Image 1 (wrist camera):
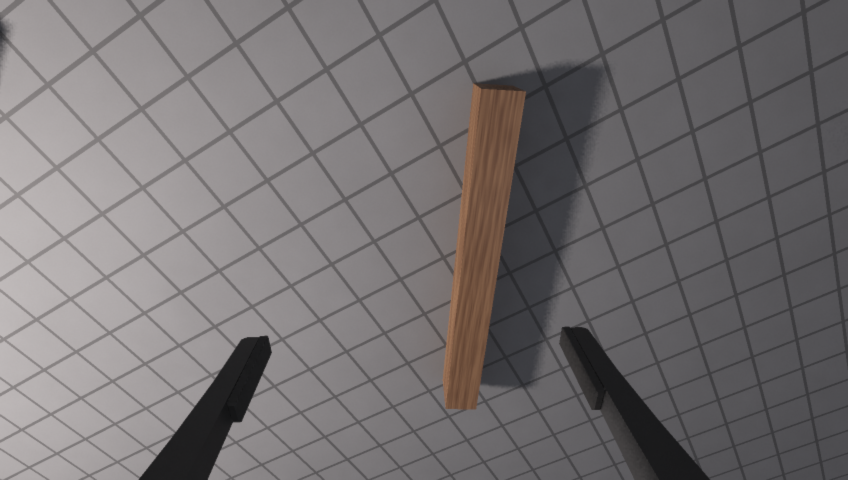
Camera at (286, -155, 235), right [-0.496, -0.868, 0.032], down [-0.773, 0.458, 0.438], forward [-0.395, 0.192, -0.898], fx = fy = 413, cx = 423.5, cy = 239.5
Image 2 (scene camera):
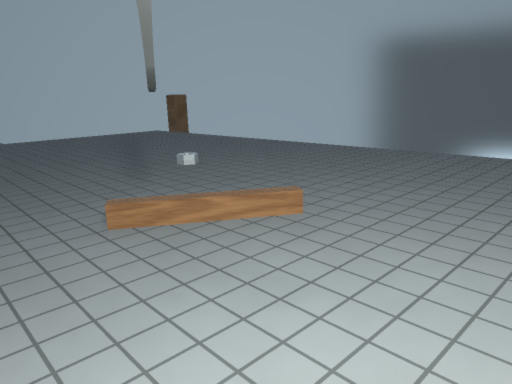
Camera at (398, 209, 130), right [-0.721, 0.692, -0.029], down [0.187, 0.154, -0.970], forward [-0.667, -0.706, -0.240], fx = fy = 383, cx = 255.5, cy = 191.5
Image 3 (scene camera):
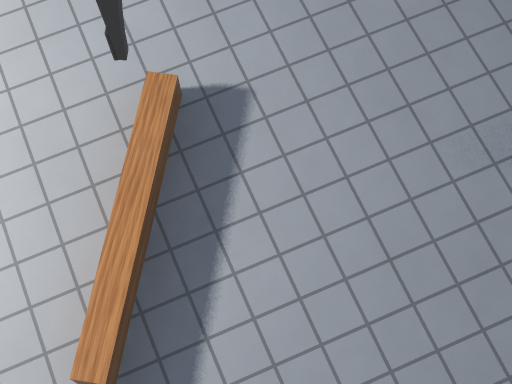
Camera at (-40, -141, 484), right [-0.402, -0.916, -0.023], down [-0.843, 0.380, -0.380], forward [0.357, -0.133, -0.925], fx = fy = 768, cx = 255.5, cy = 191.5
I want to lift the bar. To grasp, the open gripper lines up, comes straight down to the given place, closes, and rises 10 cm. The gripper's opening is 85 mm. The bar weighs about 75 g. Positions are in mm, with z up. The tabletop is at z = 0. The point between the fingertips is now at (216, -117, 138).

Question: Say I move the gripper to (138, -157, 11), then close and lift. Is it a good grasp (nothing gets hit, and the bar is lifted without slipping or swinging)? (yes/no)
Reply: no

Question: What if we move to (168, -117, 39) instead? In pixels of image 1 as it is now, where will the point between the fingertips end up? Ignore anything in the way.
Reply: (457, 281)

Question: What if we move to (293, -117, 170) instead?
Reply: (167, 133)
